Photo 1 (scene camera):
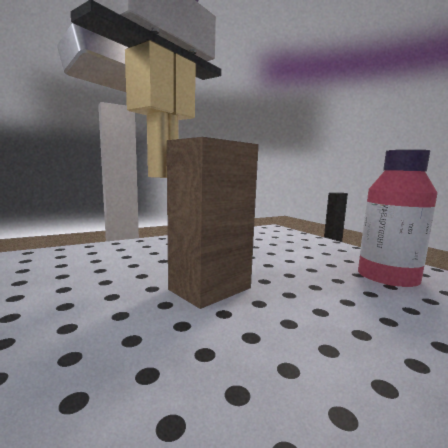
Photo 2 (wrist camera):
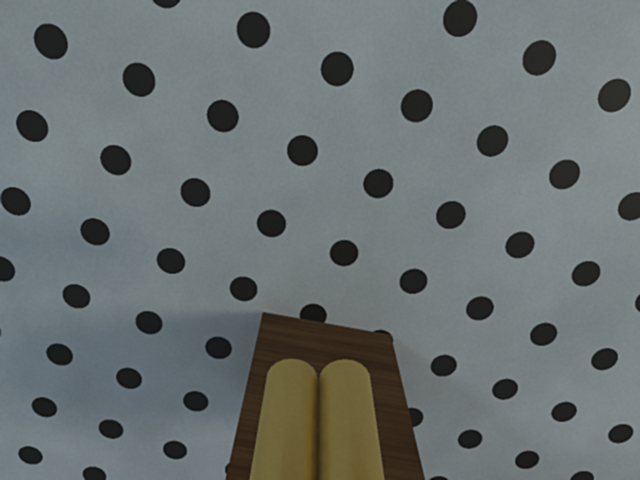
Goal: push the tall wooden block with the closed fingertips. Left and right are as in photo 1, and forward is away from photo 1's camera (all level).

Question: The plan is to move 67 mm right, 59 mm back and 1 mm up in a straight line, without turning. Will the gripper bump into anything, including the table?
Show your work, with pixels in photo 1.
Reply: Path of the gripper's tip: (163, 177) to (266, 181)
Height above the table: 74 mm to 75 mm
After 18 mm, a finger hits the tall wooden block at (177, 141).
Answer: Yes.
